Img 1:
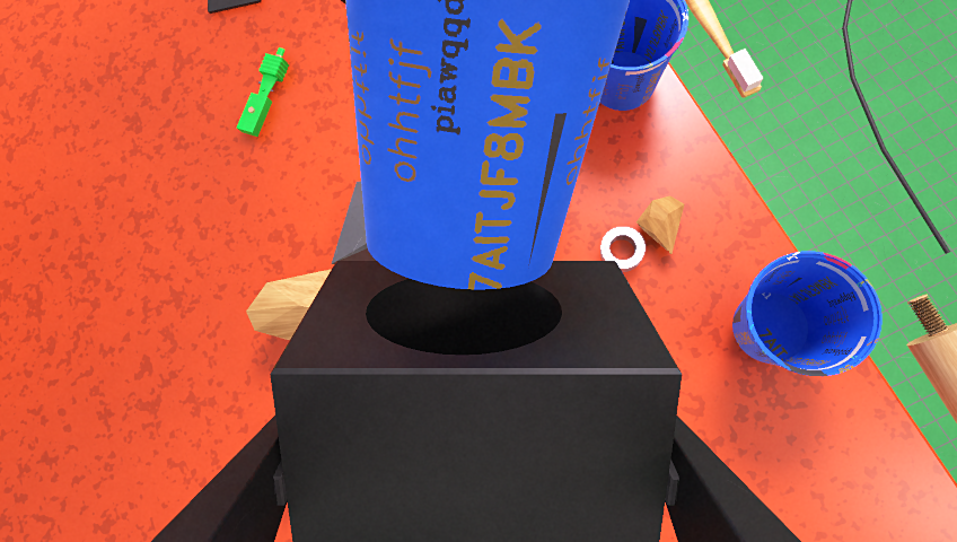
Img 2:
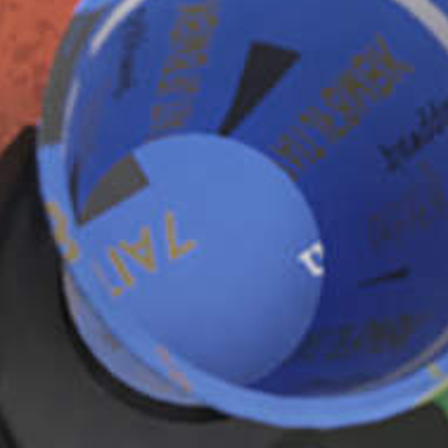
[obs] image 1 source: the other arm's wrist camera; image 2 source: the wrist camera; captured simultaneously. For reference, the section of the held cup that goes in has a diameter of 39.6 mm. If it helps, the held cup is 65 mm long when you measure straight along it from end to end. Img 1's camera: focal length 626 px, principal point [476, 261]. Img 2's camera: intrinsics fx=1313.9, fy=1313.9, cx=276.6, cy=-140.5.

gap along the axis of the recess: 14 mm
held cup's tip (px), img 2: [198, 260]
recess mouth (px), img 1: [464, 306]
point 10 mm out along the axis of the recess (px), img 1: [463, 264]
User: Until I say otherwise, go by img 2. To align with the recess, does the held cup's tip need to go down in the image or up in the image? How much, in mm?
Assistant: 0 mm
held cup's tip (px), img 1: [460, 245]
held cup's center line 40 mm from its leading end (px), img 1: [480, 50]
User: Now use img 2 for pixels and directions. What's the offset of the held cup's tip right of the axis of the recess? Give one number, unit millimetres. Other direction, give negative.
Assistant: 0
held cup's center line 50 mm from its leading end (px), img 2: [275, 173]
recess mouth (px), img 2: [196, 276]
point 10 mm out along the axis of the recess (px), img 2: [199, 263]
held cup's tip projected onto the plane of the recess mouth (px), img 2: [193, 279]
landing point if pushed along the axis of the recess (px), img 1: [461, 307]
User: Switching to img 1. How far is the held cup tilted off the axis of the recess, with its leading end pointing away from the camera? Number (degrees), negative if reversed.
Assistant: 4
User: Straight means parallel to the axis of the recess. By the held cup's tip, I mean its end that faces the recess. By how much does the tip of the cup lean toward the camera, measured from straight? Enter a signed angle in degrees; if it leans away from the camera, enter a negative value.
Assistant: -4°
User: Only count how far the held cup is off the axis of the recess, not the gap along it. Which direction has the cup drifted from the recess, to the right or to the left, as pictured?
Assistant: It has drifted to the left.
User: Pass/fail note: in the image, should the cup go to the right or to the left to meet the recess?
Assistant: To the right
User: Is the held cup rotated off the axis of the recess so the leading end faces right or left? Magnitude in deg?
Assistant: left, 6°
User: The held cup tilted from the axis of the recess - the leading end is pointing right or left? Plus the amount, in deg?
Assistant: left, 6°
